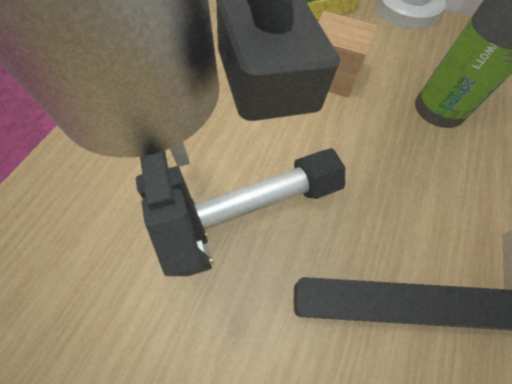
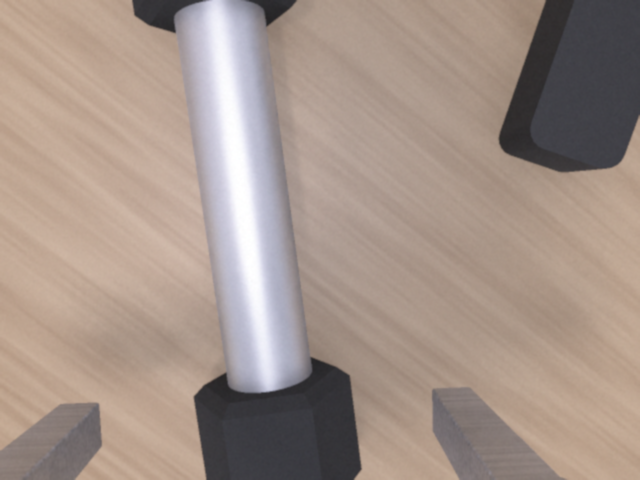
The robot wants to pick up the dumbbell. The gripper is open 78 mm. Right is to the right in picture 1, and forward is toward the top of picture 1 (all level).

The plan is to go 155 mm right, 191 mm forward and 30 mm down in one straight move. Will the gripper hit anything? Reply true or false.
true
